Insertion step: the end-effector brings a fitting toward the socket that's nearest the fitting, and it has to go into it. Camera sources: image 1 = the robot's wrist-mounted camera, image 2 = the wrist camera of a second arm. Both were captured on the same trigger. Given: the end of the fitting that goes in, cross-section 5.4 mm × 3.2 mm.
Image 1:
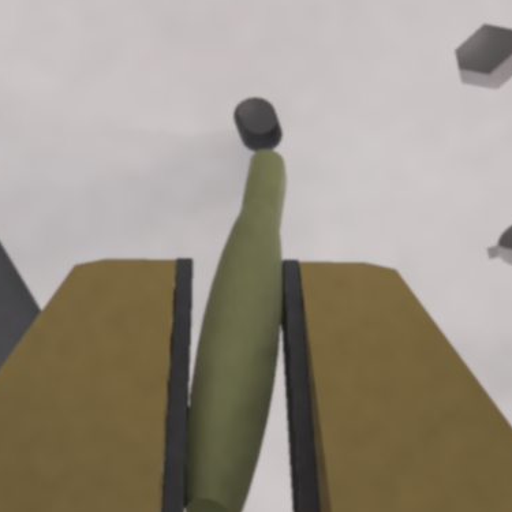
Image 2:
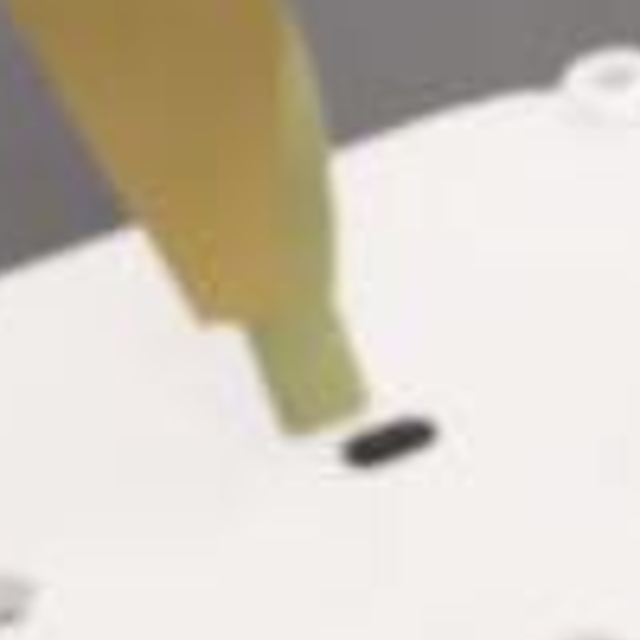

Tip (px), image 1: (269, 170)
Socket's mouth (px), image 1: (258, 125)
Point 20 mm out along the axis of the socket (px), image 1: (272, 259)
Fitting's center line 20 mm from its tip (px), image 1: (240, 342)
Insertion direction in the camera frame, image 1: [-0.10, -0.57, 0.81]
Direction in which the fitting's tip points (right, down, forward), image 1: [0.08, -0.69, 0.72]
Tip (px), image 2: (327, 417)
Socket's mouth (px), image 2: (388, 442)
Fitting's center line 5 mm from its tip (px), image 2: (297, 336)
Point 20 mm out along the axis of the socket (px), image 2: (336, 127)
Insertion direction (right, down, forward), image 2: [0.14, 0.88, 0.45]
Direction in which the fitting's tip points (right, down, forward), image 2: [0.31, 0.90, 0.30]
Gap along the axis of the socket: 3.0 mm
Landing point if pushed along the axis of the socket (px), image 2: (335, 462)
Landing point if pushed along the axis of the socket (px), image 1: (267, 152)
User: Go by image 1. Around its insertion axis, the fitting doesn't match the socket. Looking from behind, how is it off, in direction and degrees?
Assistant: Clockwise by 11°
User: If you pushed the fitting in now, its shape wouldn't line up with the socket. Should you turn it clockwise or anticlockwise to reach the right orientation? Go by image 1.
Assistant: Turn it anticlockwise.
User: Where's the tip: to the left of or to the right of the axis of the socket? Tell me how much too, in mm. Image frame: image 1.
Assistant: 0.5 mm right
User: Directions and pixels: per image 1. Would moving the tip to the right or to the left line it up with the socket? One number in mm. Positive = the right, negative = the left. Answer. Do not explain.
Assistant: -0.5
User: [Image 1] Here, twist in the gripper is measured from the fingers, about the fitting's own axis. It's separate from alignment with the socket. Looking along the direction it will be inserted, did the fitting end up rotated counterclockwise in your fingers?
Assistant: Yes
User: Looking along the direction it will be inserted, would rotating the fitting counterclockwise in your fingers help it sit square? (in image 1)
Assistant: No
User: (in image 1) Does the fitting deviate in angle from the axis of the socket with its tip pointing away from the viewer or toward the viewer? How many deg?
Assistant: 8 degrees toward
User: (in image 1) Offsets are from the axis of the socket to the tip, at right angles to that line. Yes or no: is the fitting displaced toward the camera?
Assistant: No
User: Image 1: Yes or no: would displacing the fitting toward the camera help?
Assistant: Yes
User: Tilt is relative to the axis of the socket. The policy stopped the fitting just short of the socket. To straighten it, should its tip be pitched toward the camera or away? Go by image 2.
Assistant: Its tip should be pitched away from the camera.
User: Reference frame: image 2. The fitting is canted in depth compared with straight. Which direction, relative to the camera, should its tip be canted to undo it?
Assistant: Away from the camera
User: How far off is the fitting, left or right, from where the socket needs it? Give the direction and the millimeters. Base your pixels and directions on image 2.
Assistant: 3.0 mm left
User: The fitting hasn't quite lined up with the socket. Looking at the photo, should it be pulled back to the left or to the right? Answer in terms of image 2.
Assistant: It should be pulled back to the right.
